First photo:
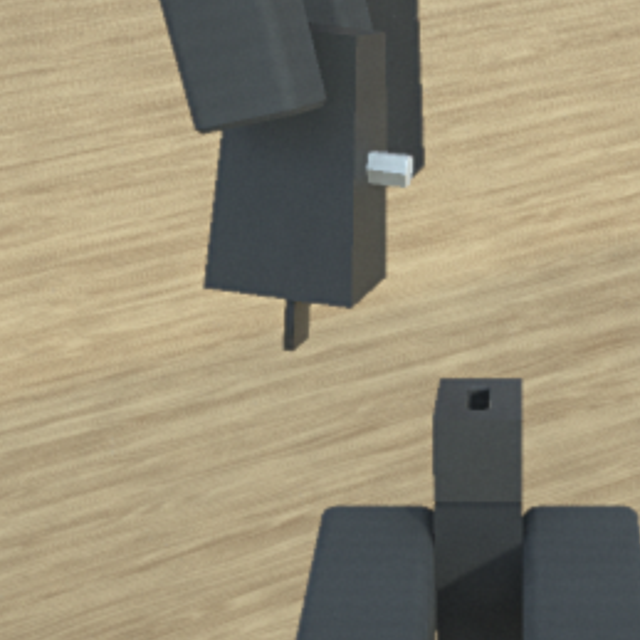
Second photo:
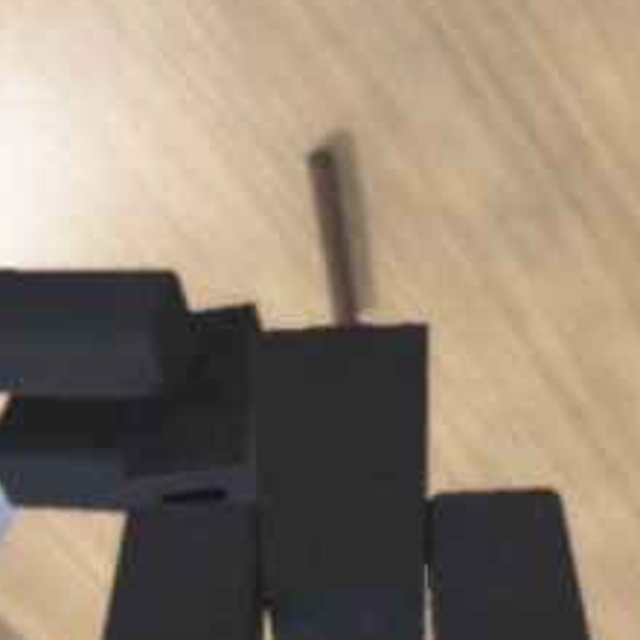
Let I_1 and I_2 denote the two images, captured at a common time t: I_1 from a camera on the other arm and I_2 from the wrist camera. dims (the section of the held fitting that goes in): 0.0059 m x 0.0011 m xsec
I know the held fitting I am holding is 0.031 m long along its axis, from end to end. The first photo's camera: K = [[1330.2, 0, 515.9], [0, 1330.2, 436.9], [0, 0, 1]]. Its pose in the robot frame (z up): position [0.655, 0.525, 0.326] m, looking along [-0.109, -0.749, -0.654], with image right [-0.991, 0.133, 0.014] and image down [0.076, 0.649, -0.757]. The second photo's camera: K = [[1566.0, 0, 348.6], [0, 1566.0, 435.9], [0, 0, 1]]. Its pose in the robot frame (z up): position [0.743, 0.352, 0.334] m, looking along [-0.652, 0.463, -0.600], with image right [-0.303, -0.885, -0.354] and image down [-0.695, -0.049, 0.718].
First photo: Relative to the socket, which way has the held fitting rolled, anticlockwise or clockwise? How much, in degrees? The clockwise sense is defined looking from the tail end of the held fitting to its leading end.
8° clockwise
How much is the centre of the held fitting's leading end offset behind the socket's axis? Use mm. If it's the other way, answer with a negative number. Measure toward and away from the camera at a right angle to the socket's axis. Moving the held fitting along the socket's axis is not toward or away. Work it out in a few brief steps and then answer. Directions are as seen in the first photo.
The first photo: leading end at (296, 344), socket at (479, 397)
The second photo: leading end at (340, 328), socket at (194, 498)
Let g be the gap along the axis, d the offset away from the first photo's camera, and s the offset to the right in the first photo
s ≈ -16.9 mm
In the first photo it looks 5.5 mm out along the axis: 0.96 g + 0.29 d + 0.02 s = 5.5
In the second photo it looks 11.5 mm across the axis (right is positive): 0.92 d + 0.39 s = 11.5
Solving: g = 0.1 mm, d = 19.7 mm
Final answer: 19.7
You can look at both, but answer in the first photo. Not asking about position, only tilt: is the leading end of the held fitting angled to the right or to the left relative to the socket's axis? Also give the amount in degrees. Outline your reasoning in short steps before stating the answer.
Leading end at (296, 344)
30 mm back along its center line: (312, 33)
If it were straight, that would be at (278, 31)
The difference has a component of 34.1 px to the right
At about 10.89 px/mm, that's 34.1 / 10.89 = 3.1 mm
Its tail end leans asin(3.1 / 30) = 6° that way, so its leading end points to the left
Final answer: 6° left
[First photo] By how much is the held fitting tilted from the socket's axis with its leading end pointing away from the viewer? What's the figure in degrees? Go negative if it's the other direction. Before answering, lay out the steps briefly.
If it were straight, the held fitting would be seen about 76° from end-on
It's seen about 74° from end-on
Its tail end leans 76 - 74 = 2° toward the viewer, so its leading end points away from the viewer
Final answer: 2
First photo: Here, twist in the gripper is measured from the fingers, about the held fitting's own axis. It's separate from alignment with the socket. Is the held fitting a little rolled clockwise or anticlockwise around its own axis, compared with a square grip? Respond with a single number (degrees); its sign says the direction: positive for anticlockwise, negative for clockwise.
0
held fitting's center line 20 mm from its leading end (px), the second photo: (344, 516)
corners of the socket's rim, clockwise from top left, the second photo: (159, 496), (226, 487), (230, 500), (164, 509)
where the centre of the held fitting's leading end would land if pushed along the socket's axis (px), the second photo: (340, 326)
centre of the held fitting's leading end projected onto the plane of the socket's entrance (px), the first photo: (296, 346)
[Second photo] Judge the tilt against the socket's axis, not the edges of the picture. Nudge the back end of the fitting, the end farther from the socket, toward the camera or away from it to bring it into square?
Toward the camera
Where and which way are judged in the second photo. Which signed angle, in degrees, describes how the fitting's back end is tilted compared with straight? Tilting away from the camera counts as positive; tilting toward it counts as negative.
+6°
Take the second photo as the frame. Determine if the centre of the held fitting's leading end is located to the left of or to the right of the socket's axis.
right
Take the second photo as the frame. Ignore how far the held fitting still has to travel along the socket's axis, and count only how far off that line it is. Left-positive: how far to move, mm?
12.8 mm
